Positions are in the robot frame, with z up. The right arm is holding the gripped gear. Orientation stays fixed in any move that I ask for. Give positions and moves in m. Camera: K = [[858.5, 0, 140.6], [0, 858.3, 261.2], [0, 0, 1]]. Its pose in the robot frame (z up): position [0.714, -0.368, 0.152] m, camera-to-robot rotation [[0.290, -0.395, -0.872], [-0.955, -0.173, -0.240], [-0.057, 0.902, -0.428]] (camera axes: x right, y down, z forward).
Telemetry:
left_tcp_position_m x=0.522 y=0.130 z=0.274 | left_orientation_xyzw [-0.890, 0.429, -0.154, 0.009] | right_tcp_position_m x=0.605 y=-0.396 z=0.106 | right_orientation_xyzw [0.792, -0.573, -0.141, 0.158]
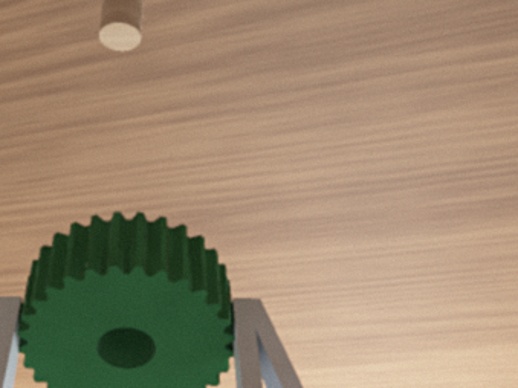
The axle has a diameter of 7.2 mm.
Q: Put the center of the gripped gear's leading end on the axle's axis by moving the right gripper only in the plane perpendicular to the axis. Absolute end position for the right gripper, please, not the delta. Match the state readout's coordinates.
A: x=0.603 y=-0.392 z=0.106
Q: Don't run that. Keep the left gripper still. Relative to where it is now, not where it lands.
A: x=0.000 y=0.000 z=0.000
